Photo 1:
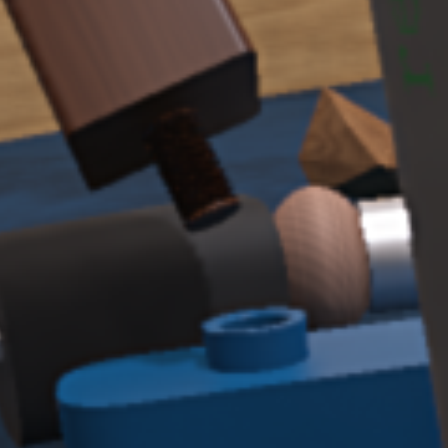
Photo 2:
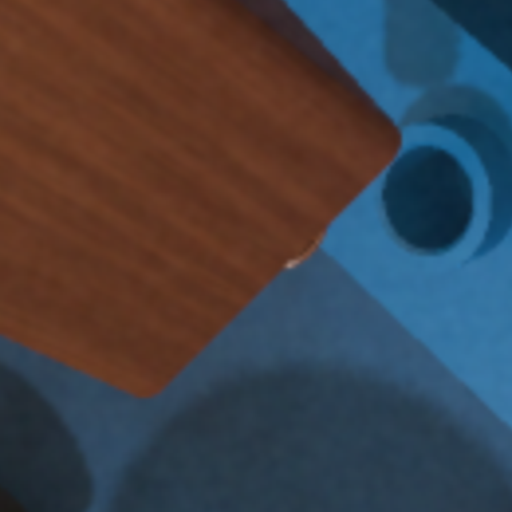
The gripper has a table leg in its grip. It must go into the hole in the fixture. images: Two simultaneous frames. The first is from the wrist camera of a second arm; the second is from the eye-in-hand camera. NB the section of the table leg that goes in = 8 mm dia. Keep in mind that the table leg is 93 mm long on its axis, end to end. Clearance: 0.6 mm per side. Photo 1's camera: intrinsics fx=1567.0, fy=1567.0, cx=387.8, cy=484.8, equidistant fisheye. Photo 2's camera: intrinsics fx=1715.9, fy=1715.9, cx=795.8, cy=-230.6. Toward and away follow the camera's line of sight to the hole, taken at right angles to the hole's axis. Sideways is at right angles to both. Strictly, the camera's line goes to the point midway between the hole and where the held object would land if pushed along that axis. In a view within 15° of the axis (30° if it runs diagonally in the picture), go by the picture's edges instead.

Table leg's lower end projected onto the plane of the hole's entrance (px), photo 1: (227, 327)
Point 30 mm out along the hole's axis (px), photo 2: (211, 277)
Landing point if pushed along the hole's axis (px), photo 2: (382, 192)
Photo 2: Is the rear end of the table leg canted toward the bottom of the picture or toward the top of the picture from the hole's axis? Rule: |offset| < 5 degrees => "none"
Up
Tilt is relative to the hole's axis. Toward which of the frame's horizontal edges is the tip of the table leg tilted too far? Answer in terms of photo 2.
Toward the bottom edge
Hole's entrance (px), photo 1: (253, 320)
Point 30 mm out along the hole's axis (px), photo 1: (227, 88)
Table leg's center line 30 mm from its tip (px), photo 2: (66, 80)
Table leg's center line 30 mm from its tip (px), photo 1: (118, 20)
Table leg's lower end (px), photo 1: (214, 218)
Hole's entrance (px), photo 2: (424, 198)
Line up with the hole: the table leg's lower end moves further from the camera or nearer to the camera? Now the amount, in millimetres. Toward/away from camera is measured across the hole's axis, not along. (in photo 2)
Nearer, 4 mm
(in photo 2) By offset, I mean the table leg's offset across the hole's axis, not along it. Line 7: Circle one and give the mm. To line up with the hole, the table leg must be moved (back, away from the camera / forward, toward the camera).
Forward, toward the camera, 4 mm
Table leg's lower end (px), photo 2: (289, 224)
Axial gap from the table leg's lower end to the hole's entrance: 14 mm
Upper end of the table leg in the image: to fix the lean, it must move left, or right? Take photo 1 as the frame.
right
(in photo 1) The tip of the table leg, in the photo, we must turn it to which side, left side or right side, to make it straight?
left
